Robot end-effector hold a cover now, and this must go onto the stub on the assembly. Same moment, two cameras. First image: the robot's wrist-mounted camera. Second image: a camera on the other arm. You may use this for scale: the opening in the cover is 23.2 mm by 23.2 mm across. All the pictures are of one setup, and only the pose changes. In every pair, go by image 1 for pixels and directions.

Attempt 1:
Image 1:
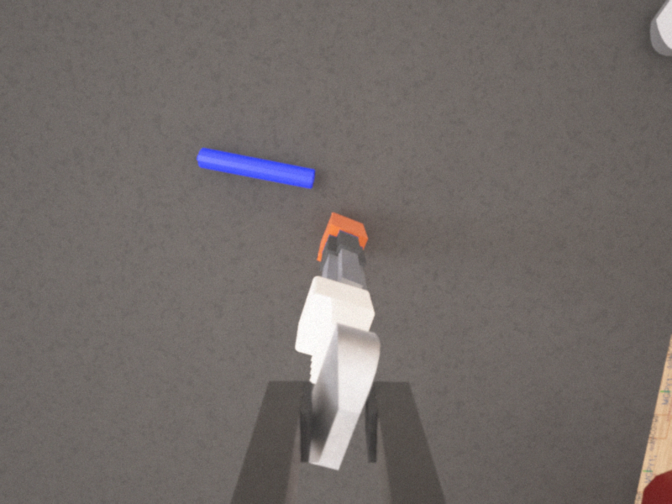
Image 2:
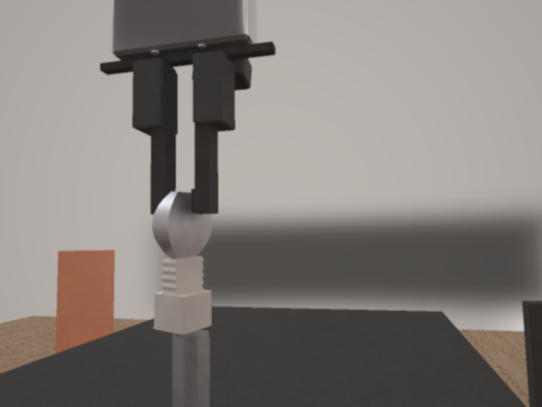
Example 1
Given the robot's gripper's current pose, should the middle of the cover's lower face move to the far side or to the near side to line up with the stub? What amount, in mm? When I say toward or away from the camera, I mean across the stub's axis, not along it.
near side, 1.8 mm
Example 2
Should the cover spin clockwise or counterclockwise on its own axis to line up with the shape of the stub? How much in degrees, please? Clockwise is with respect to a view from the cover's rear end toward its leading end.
clockwise, 4 deg
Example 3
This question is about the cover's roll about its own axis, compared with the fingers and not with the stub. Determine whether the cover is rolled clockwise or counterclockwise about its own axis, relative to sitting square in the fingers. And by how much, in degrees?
clockwise, 18 deg
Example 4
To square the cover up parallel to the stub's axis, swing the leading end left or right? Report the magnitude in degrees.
right, 2 deg
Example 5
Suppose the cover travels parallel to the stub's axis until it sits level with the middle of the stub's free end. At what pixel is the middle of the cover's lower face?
(333, 306)

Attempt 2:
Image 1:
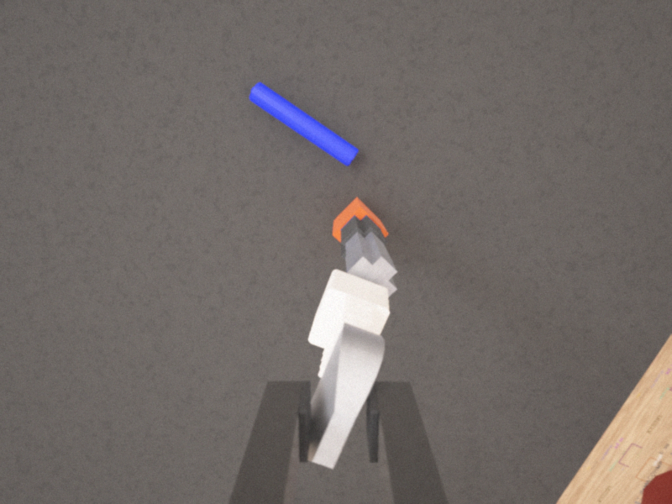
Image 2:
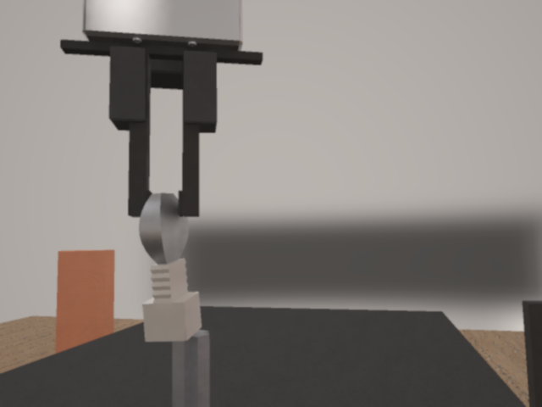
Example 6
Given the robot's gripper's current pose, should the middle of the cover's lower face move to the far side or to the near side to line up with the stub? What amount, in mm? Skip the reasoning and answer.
near side, 8.8 mm
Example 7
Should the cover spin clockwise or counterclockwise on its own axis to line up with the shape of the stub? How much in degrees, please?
clockwise, 24 deg
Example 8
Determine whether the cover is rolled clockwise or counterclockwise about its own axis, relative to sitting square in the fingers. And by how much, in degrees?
clockwise, 20 deg
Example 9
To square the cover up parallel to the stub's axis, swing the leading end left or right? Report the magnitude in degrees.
left, 5 deg
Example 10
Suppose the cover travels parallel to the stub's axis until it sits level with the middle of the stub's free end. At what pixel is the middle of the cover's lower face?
(350, 301)
